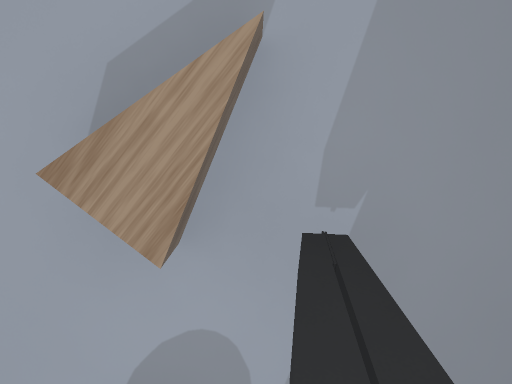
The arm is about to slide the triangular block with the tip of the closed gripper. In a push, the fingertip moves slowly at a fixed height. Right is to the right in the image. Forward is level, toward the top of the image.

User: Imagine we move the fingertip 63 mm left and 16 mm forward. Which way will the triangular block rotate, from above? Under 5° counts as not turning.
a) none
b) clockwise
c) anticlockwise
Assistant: b
